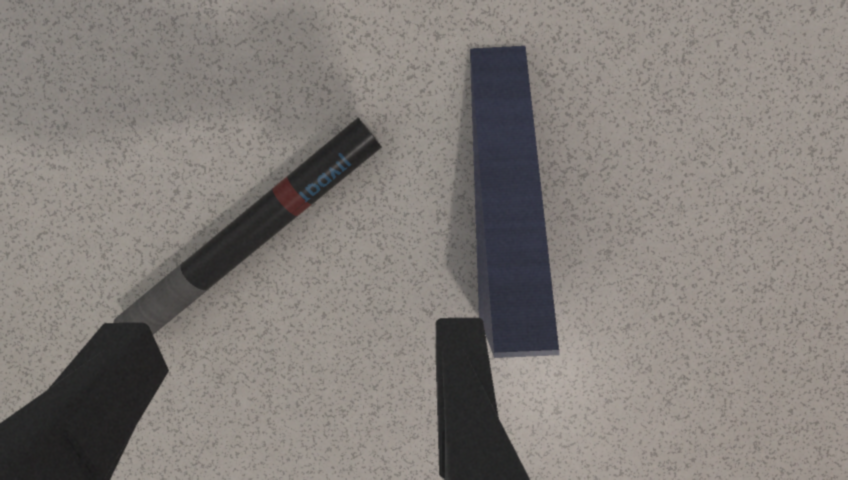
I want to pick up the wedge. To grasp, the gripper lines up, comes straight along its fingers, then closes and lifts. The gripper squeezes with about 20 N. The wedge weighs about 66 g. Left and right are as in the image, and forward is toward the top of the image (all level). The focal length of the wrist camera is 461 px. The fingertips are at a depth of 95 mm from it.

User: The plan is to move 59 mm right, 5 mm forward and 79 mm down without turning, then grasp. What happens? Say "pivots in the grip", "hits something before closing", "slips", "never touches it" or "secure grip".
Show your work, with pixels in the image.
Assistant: Open fingertips: (437, 257) and (589, 255)
Their height above the table: 38 mm
Way in: clear.
The fingers overlap it by 4 mm from their tips.
Width at the pads: 23 mm
Once gripped, the pads press on it head-on.
Weight: about 66 g
Center of mass: (508, 230)
The pads can hold that.
Answer: secure grip
